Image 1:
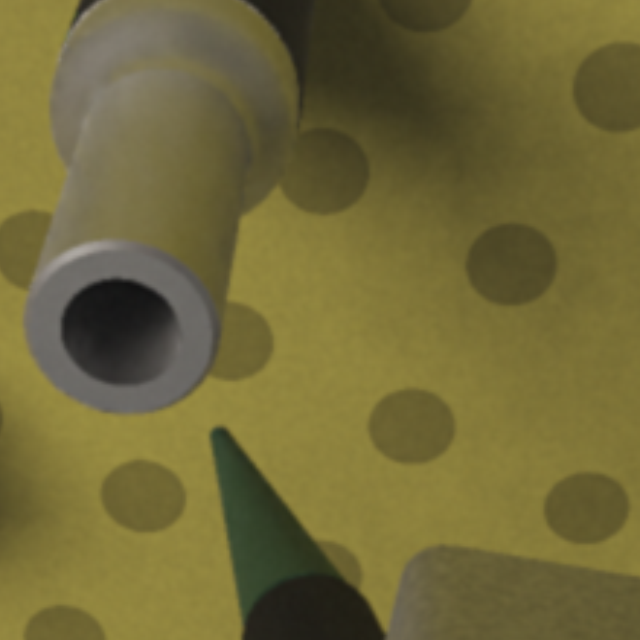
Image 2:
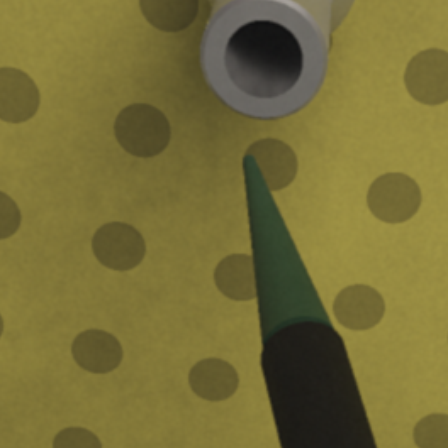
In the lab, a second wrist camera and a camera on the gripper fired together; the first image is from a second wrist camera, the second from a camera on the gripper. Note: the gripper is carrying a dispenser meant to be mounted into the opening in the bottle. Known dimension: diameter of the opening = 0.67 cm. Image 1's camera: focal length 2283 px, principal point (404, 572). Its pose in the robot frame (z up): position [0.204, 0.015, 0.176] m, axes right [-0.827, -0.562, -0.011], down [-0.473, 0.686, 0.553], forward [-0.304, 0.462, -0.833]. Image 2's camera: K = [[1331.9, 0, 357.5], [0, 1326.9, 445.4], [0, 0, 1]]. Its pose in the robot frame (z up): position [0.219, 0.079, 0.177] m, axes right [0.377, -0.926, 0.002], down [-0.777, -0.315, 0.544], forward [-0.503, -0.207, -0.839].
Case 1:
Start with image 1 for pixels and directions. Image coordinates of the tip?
(219, 435)
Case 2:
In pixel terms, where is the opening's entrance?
(121, 333)
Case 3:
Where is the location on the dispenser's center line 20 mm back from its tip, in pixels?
(287, 588)
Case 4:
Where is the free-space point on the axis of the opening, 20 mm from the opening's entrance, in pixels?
(73, 527)
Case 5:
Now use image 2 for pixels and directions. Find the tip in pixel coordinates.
(248, 160)
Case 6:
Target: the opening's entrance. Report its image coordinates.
(263, 59)
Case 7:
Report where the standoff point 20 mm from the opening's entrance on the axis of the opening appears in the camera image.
(247, 142)
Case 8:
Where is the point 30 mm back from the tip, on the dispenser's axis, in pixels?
(315, 399)
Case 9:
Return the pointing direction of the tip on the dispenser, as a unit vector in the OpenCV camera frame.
[-0.21, -0.69, 0.70]
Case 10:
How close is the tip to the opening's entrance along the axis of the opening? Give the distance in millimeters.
7.1 mm
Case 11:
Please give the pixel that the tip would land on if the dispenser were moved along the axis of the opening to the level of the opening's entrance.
(254, 130)
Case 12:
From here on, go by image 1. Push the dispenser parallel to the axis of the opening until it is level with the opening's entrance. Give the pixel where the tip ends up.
(229, 371)
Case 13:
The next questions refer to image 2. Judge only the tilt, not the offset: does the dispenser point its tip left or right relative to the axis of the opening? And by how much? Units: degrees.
Left, 14°
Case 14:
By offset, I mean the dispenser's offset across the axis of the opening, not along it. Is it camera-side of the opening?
No.
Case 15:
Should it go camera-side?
Yes.
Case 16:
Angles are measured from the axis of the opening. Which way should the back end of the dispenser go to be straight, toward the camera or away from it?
Toward the camera, by 9°.
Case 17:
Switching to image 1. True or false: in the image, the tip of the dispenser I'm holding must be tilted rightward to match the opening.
True
